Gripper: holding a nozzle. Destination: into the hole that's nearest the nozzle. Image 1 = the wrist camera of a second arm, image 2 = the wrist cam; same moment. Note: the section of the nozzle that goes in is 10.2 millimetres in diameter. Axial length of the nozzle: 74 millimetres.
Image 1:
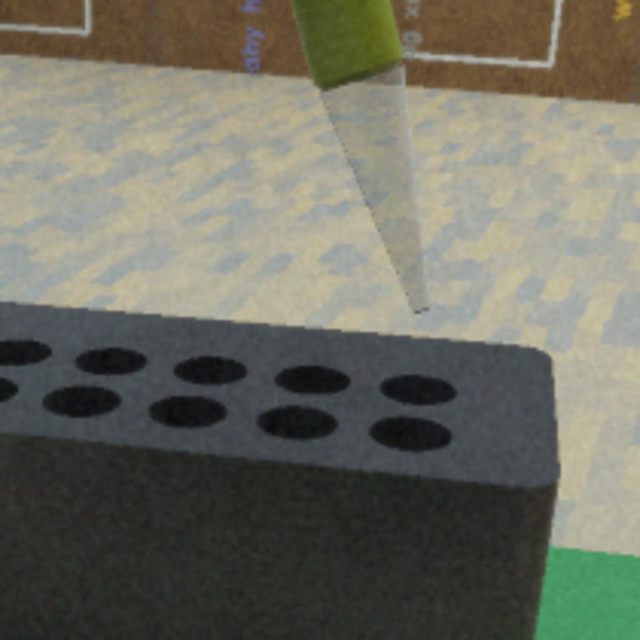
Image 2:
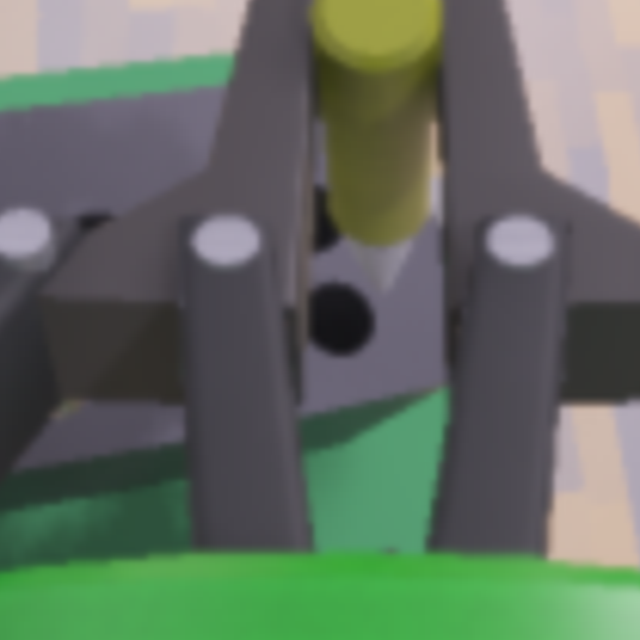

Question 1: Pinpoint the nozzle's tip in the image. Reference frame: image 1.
(421,311)

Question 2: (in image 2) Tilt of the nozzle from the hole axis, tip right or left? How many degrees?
right, 21°

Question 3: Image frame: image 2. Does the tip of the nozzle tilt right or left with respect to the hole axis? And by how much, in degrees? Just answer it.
right, 21°

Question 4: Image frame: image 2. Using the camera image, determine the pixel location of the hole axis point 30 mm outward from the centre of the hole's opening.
(423,251)

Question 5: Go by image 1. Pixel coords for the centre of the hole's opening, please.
(410,433)

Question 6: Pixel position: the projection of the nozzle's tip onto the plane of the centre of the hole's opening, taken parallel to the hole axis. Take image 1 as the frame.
(410,433)

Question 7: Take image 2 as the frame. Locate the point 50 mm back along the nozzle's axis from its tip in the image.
(378,122)

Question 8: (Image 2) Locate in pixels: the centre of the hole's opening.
(337,319)

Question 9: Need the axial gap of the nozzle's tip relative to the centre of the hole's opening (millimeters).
16 mm

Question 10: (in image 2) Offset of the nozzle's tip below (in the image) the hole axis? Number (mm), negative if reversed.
0

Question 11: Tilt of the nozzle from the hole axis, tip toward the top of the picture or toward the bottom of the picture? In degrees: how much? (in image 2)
down, 1°

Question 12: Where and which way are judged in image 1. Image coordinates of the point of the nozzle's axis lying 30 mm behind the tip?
(356,63)

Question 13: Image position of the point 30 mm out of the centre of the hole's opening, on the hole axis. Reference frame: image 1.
(432,200)

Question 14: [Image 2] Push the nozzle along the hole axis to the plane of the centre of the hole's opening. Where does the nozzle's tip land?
(337,319)

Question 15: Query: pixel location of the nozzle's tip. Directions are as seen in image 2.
(381,284)
